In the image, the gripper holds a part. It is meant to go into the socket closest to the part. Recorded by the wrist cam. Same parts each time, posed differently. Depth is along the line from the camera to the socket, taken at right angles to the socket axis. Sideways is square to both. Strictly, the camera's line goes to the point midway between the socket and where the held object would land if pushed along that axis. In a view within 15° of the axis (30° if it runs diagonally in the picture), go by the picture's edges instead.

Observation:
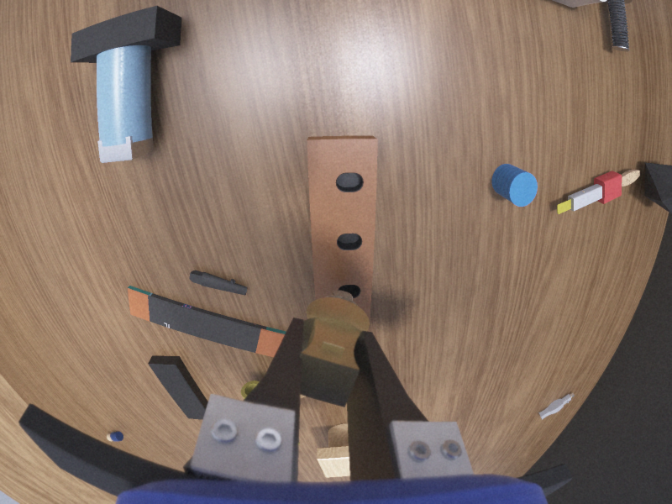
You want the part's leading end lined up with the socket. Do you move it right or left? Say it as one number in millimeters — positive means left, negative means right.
-3.7
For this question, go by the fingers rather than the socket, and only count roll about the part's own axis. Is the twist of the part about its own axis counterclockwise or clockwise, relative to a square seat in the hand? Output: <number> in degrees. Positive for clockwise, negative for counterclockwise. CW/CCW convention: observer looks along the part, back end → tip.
2
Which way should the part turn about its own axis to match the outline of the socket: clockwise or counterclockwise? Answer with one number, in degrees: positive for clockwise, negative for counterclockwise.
-17
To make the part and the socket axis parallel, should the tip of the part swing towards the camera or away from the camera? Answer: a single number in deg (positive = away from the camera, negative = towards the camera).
-21

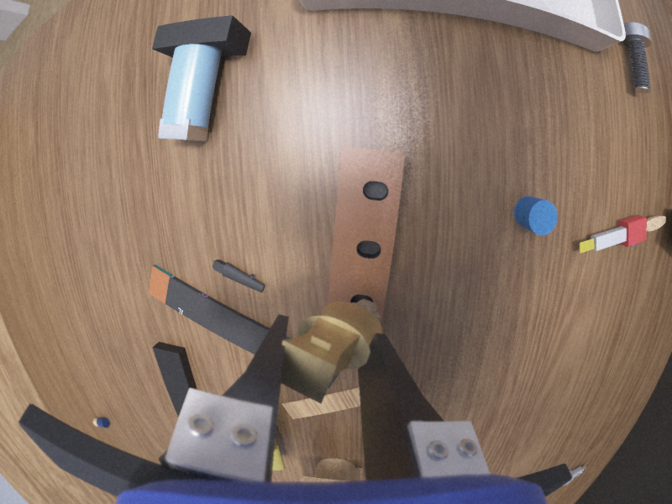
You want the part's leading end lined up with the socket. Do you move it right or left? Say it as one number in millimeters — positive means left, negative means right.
3.0
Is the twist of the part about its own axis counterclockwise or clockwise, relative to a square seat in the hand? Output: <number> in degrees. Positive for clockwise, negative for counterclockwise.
4
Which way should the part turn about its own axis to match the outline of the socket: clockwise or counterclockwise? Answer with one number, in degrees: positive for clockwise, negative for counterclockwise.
-11
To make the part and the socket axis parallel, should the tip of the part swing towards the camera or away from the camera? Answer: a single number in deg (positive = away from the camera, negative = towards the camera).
-12

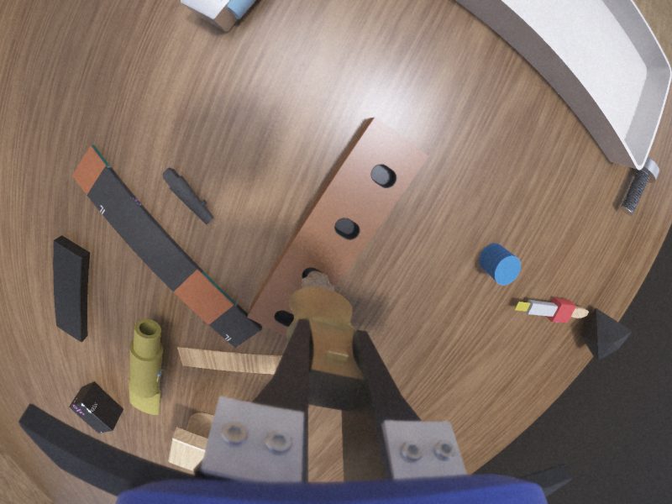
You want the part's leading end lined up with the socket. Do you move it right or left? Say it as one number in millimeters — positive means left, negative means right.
1.9
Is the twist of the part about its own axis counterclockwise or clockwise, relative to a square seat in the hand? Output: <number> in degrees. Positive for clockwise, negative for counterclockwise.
5
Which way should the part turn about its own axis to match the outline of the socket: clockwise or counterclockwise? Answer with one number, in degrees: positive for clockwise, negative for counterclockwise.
12
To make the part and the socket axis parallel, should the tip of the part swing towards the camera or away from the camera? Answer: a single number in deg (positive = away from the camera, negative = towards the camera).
-5

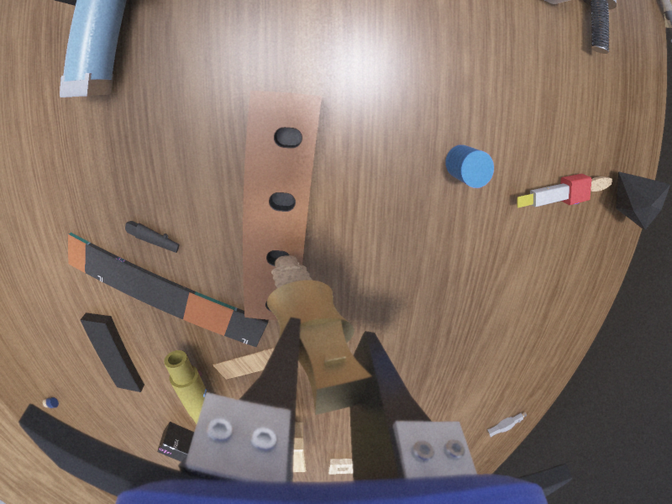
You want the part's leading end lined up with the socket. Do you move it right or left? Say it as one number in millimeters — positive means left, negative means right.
3.8
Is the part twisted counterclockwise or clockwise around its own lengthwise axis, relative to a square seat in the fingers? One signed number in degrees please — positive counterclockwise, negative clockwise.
12
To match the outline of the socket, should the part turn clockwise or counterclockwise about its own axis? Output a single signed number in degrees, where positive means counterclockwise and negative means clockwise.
-3

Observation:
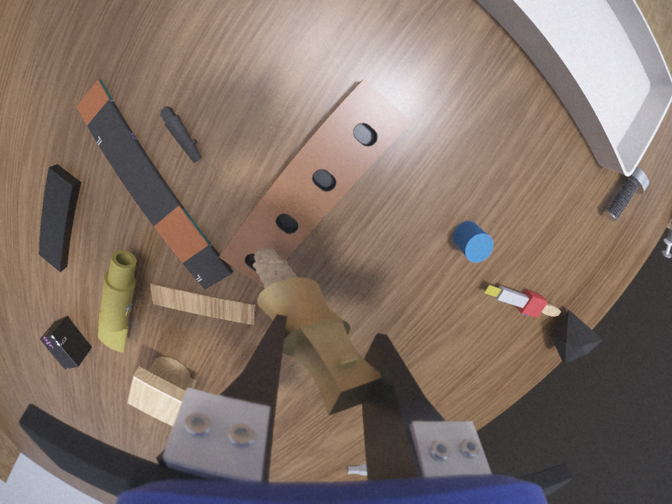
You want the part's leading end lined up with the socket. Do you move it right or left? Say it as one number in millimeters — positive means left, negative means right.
-5.1
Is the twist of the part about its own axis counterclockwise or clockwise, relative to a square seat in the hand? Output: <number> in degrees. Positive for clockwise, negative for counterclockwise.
0
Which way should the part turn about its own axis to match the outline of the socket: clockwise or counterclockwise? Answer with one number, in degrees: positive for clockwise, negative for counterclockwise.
25
